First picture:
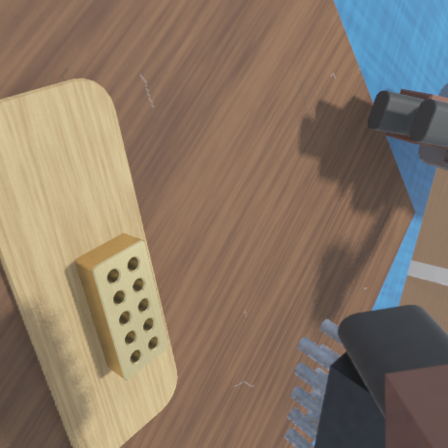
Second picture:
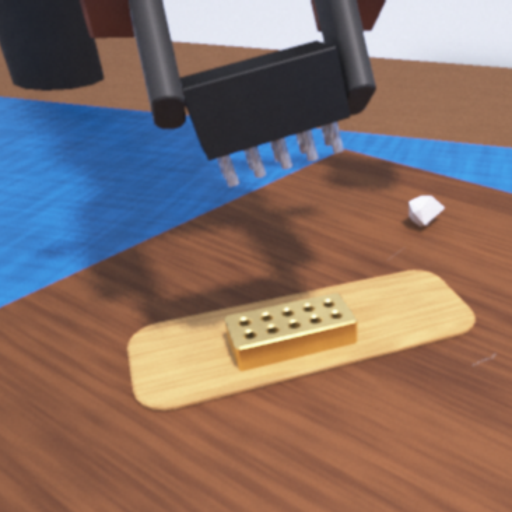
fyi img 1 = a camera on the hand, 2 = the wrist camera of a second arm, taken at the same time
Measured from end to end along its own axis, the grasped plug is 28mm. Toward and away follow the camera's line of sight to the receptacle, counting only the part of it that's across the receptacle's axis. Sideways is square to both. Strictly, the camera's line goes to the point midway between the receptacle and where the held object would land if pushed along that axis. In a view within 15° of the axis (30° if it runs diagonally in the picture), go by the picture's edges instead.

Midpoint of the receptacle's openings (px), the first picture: x=135, y=311
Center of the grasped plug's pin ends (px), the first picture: x=305, y=382
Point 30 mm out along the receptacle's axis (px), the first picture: x=201, y=347
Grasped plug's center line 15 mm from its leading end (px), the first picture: x=362, y=425
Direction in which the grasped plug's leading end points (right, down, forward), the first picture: [-0.63, -0.37, 0.68]
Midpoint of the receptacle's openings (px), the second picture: x=291, y=318
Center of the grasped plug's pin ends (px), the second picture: x=283, y=163
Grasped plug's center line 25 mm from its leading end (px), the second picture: x=257, y=73
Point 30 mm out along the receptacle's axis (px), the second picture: x=284, y=245
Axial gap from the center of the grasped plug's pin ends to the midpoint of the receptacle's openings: 59.7 mm
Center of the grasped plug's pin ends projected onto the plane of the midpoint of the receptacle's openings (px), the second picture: x=296, y=326
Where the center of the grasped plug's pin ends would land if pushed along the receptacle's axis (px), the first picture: x=147, y=302
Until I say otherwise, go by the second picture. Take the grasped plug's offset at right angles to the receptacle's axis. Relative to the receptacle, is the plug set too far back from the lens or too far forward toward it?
Too far forward toward the lens, 5.3 mm.
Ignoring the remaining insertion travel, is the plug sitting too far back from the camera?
No.
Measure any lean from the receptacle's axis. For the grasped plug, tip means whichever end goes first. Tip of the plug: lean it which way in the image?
Left
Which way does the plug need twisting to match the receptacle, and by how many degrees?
Counterclockwise, 2°
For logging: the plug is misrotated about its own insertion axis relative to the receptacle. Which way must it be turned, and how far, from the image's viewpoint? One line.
counterclockwise 2 degrees
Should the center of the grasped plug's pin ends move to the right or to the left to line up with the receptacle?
Left
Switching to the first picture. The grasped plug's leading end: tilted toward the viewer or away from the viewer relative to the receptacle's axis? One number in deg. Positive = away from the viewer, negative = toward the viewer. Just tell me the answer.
-6
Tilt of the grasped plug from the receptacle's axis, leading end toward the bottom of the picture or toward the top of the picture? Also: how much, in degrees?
Up, 10°
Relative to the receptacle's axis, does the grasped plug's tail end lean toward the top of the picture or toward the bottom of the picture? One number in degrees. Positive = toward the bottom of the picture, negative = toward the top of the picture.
10
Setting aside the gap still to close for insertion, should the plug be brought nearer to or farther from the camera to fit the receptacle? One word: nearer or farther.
nearer
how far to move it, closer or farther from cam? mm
closer, 3.1 mm
